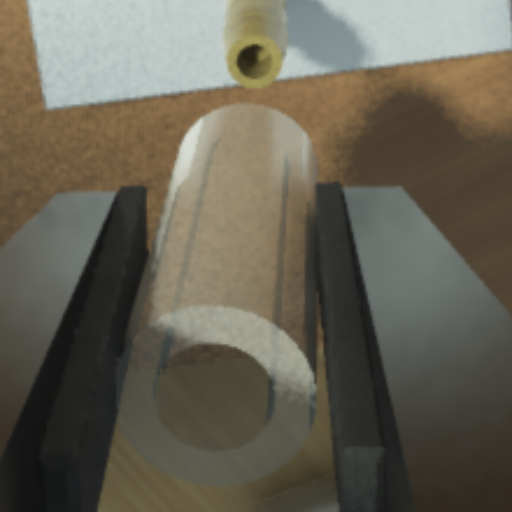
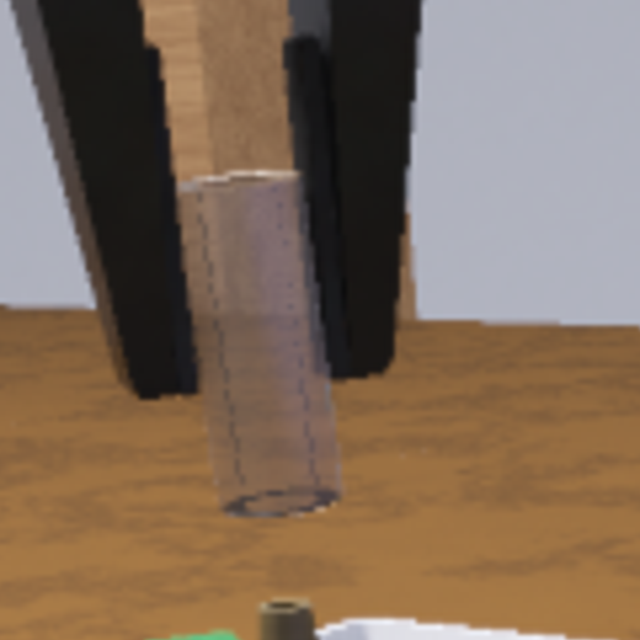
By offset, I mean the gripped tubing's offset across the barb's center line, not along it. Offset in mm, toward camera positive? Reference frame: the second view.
6 mm
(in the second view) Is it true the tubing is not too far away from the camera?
Yes
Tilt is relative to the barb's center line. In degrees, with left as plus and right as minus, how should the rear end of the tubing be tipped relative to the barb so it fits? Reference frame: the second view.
-2°
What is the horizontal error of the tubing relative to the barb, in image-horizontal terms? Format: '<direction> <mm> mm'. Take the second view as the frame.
right 1 mm
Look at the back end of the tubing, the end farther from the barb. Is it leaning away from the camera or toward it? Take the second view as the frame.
Toward it
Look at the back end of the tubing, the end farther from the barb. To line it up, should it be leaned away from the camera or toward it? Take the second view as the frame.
Away
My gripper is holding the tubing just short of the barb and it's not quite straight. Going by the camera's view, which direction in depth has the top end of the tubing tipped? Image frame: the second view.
Toward the camera
